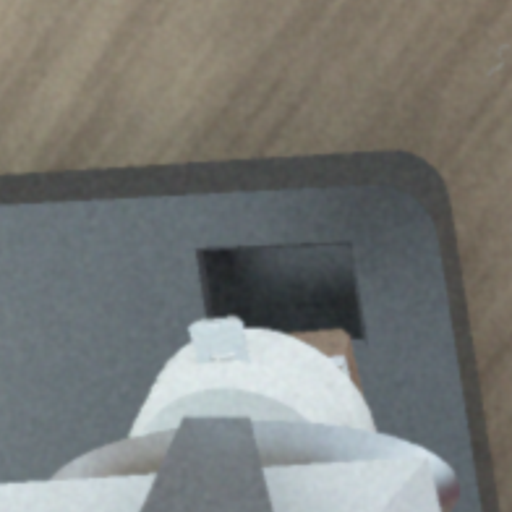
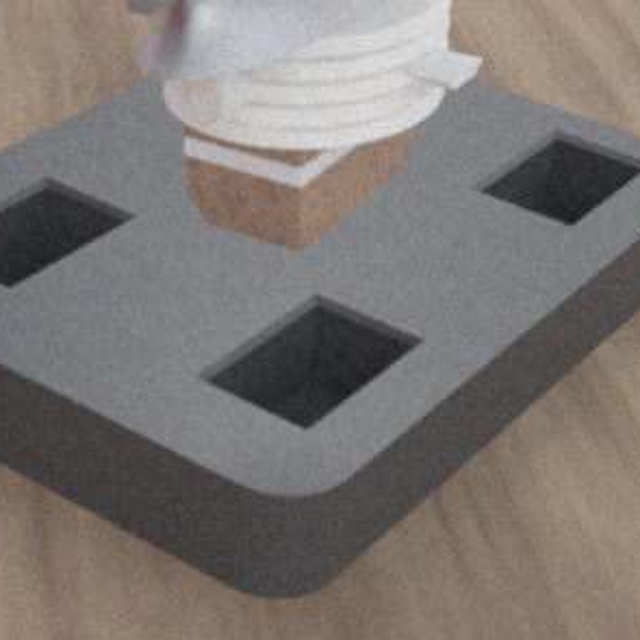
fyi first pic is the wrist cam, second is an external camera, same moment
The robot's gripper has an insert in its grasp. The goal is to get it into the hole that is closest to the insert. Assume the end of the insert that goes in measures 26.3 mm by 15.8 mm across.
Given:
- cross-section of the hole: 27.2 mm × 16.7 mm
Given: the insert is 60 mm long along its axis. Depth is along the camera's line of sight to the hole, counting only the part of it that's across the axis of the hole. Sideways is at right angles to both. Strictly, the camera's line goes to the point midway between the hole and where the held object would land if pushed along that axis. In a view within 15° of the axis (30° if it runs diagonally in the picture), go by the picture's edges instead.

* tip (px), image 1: (282, 375)
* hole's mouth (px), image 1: (280, 296)
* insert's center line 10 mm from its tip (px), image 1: (268, 417)
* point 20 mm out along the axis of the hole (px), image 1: (247, 355)
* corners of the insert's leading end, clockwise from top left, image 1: (206, 341), (341, 329), (360, 410), (225, 420)
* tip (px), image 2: (300, 201)
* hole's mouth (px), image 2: (312, 358)
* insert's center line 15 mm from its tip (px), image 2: (303, 83)
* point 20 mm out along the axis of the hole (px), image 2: (327, 227)
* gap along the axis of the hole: 26.9 mm
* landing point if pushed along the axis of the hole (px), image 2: (281, 383)
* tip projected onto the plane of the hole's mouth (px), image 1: (322, 293)
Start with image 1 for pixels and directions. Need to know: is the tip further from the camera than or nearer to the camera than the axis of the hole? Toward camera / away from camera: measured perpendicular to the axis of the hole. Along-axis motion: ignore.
nearer
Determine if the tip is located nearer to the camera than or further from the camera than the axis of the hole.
nearer
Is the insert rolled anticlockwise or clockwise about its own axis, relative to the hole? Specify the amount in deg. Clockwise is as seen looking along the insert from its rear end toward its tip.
anticlockwise, 3.0°
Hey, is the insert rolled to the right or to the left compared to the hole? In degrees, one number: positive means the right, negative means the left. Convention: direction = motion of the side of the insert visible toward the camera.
-3.0
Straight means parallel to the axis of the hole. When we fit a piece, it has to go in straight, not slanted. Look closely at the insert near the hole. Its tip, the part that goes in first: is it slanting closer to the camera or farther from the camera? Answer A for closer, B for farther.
A
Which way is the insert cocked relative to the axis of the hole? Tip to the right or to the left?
left
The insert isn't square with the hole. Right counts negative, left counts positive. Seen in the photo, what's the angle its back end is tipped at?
-4.2°
